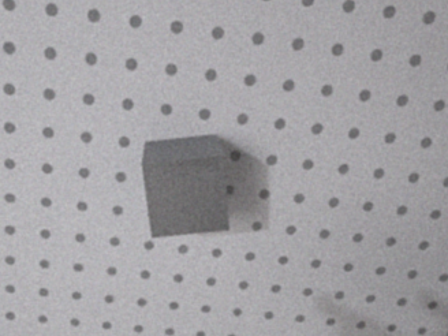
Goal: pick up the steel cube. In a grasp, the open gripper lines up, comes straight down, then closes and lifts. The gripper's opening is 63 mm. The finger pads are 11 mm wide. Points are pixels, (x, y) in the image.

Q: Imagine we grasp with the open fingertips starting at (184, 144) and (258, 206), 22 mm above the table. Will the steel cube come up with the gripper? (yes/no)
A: no
